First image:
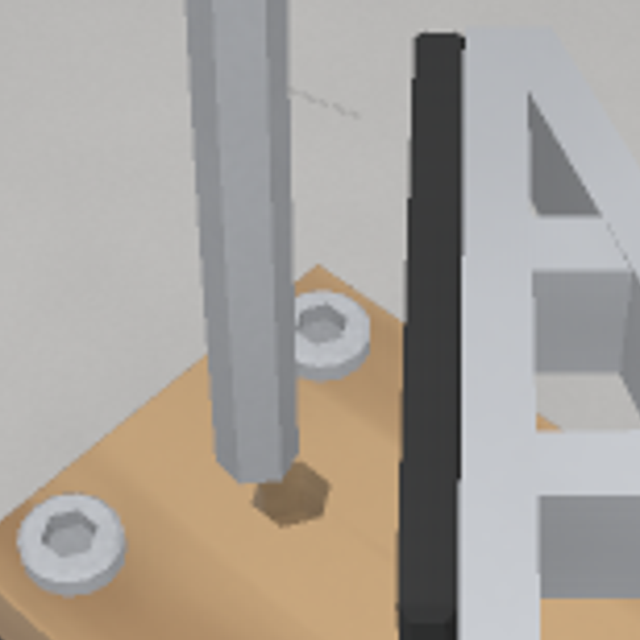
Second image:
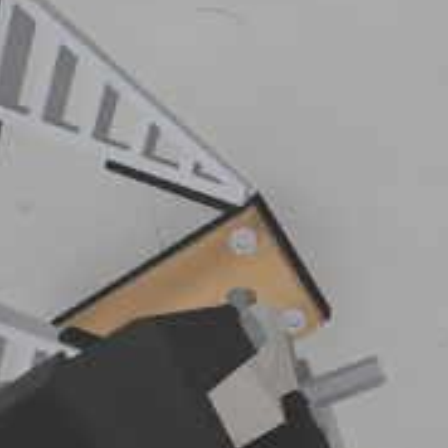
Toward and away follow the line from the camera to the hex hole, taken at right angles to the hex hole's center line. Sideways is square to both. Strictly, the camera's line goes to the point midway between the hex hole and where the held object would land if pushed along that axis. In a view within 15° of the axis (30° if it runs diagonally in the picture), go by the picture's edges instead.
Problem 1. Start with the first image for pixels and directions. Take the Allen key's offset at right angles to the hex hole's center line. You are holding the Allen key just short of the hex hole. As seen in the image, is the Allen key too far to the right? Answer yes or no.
No
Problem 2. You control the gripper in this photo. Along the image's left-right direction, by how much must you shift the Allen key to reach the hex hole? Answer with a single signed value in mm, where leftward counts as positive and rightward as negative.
-2 mm
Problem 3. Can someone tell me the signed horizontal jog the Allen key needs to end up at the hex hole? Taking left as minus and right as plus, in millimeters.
+2 mm
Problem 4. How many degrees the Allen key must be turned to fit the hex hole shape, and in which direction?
10° counterclockwise
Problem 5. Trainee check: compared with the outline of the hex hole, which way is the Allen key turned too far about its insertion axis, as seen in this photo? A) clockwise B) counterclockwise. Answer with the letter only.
A
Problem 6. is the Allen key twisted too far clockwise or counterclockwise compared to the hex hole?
clockwise
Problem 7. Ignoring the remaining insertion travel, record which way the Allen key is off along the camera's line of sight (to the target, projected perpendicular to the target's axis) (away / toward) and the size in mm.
Toward, 2 mm
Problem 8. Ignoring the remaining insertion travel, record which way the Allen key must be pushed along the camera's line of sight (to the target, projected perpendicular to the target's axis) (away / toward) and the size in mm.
Away, 2 mm
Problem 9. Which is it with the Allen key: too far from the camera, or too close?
Too close to the camera, 2 mm.
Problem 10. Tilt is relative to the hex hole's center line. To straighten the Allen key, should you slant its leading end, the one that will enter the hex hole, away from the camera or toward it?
away
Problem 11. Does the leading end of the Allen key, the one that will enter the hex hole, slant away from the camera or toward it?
toward
